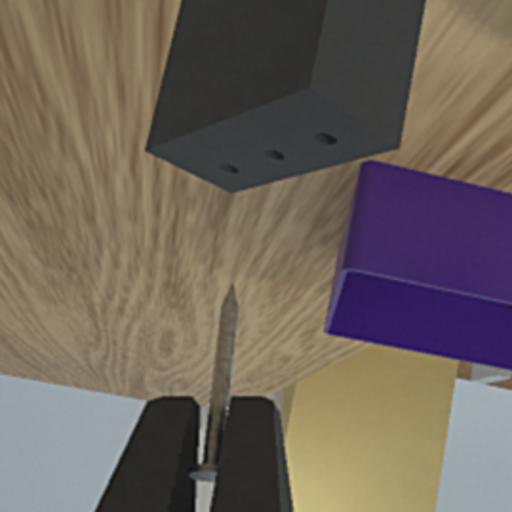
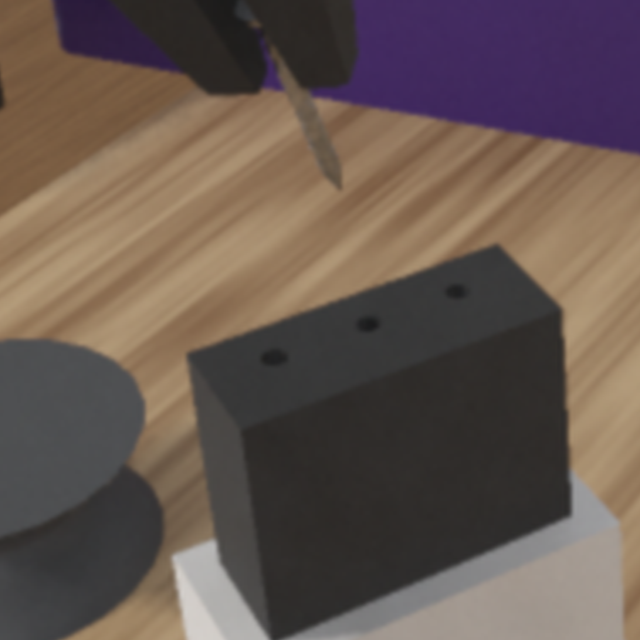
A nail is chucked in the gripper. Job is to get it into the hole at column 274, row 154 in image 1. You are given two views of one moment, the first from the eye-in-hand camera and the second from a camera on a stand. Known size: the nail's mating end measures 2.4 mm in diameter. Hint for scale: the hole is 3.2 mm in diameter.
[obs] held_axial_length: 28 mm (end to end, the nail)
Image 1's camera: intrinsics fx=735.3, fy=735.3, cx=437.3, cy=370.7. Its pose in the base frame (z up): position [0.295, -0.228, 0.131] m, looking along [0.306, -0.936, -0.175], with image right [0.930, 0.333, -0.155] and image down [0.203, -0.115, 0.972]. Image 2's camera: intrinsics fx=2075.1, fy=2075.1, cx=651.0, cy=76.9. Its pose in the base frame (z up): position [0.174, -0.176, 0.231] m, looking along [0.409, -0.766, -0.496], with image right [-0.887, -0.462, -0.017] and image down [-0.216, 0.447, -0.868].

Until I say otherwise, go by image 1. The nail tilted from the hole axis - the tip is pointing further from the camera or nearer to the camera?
Further
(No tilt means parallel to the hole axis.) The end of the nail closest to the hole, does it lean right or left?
It leans left.
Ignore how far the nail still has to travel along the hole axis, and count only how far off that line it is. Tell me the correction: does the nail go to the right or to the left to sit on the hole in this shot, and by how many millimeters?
To the right, 2.0 millimeters
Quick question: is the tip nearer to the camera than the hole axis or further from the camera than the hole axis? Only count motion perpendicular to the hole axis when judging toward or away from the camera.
Nearer
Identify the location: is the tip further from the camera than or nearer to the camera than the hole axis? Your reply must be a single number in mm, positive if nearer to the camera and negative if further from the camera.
5.2
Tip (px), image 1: [232, 284]
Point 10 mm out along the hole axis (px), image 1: [261, 215]
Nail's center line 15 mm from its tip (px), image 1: [221, 382]
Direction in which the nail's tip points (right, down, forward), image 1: [-0.01, -0.92, 0.40]
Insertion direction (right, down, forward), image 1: [0.15, -0.97, 0.17]
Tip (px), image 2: [340, 189]
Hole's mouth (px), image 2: [368, 323]
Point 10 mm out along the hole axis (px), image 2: [361, 255]
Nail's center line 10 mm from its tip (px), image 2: [313, 126]
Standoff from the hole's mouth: 22.8 mm
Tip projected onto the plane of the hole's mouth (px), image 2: [358, 352]
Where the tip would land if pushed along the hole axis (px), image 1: [264, 136]
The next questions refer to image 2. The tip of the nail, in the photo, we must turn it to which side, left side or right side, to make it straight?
left
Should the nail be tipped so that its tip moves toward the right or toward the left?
Its tip should move toward the left.
